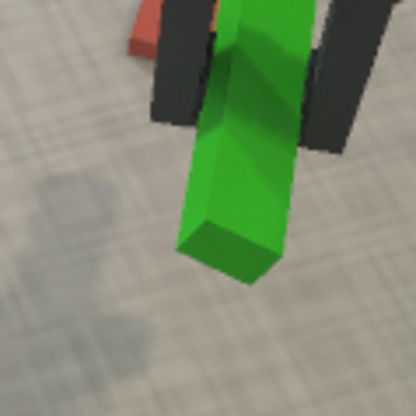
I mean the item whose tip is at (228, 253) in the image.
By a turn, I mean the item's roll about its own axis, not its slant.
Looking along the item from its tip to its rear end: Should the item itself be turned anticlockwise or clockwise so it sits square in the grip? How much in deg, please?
22.5° anticlockwise
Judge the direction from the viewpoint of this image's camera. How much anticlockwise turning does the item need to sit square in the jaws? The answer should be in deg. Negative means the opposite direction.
22.5
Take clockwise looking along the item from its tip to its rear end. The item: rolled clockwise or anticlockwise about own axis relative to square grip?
Clockwise
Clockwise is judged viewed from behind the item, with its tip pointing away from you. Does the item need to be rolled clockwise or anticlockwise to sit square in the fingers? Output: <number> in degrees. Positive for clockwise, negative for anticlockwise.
22.5
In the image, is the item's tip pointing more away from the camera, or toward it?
Toward
